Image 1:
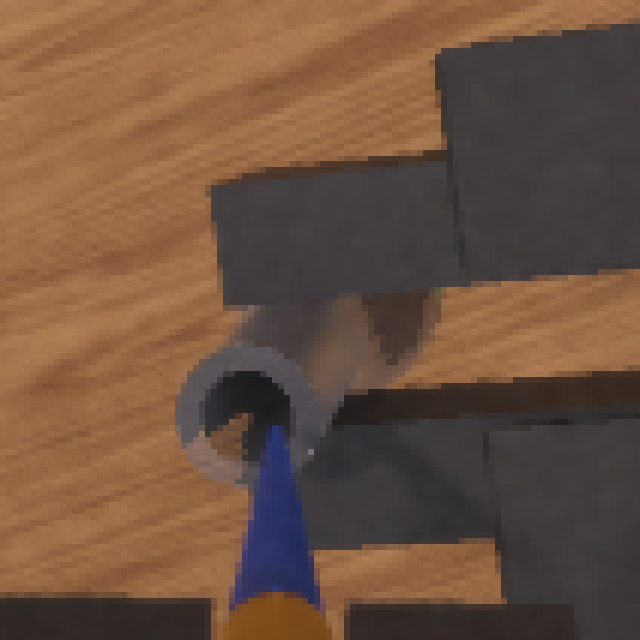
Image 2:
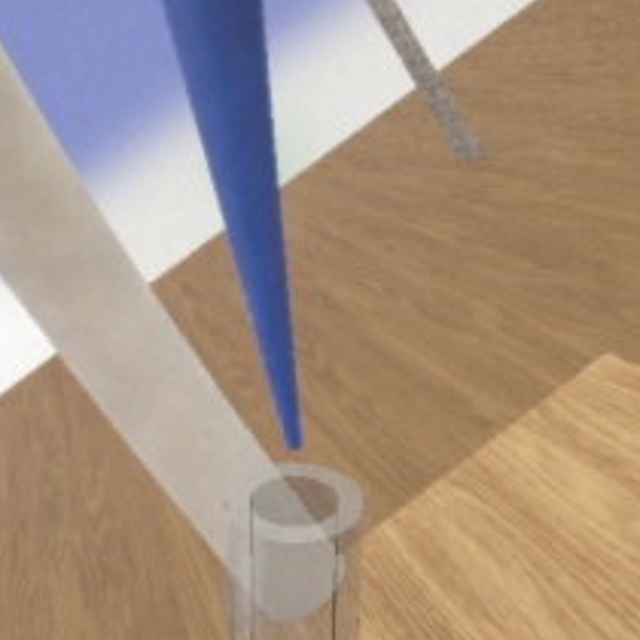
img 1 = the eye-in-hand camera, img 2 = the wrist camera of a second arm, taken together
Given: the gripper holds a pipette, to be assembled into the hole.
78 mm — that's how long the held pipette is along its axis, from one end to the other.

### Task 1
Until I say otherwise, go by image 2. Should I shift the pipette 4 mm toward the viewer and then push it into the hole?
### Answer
Not yet. That move goes the wrong way. Tilt the pipette's back end 8 degrees to the right and 7 degrees away from the viewer, pivoting on its leading end. Move the pipette 4 mm away from the viewer. Then slide it straight in.
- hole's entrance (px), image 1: (247, 417)
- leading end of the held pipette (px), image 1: (276, 433)
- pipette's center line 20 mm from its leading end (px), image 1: (276, 523)
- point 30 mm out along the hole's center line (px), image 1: (184, 498)
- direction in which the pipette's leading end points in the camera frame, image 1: [0.00, -0.17, 0.99]
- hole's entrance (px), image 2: (294, 500)
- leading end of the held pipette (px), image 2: (294, 446)
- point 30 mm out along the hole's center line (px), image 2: (296, 189)
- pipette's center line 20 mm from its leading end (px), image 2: (256, 240)
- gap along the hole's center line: 8 mm
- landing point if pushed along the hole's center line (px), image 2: (294, 524)
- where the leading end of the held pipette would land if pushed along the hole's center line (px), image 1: (290, 413)
